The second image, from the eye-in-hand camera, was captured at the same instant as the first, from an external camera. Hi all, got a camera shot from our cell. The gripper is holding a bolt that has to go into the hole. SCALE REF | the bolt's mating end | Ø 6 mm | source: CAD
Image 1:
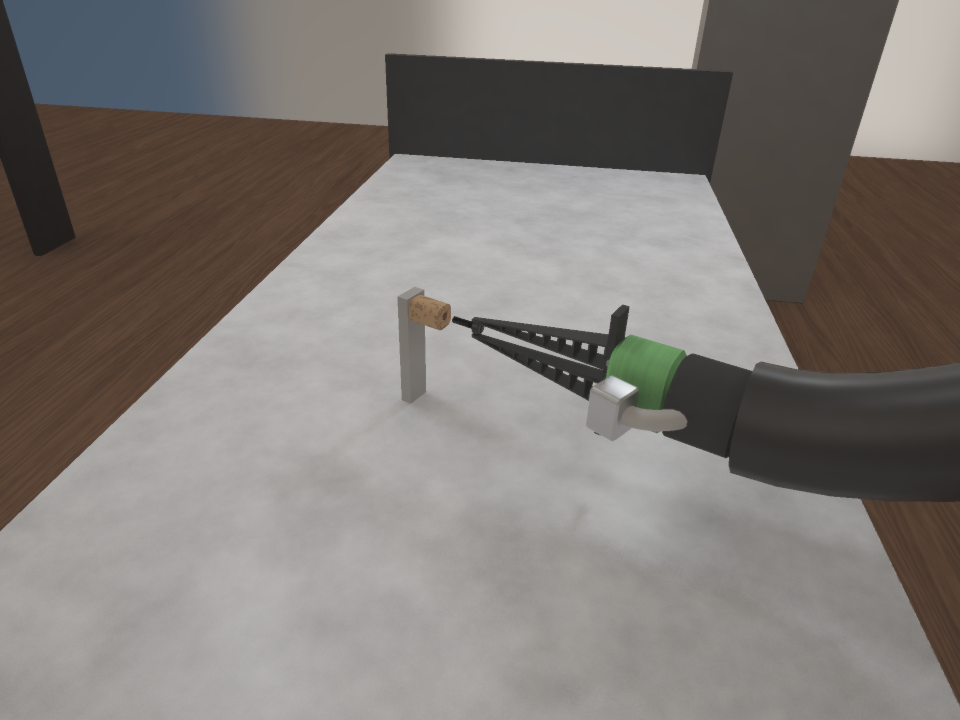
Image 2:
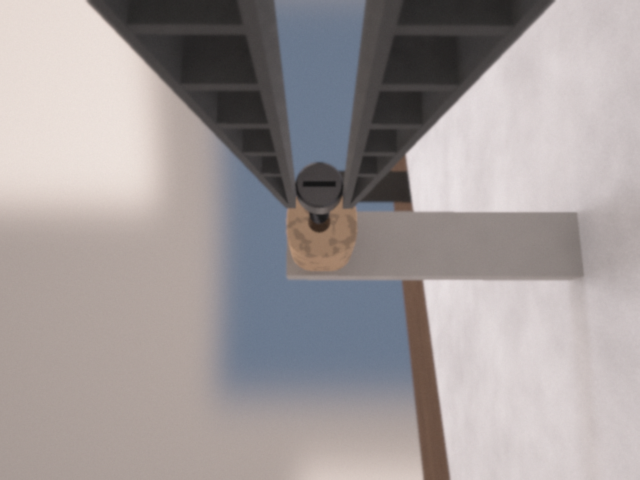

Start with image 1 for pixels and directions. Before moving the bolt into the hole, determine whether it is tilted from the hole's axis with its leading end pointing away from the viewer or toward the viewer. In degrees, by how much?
0°
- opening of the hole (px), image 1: (444, 316)
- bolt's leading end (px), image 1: (453, 319)
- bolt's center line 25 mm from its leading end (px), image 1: (479, 327)
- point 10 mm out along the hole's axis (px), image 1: (454, 319)
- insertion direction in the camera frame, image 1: [-0.84, -0.30, 0.45]
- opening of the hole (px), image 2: (319, 221)
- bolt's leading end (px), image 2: (319, 214)
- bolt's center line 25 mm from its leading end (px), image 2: (319, 185)
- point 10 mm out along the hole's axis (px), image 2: (319, 213)
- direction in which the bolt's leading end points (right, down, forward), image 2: [0.00, 0.22, 0.97]
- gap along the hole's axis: 9 mm
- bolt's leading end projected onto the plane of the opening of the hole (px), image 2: (319, 222)
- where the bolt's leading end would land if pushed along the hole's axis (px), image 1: (444, 316)
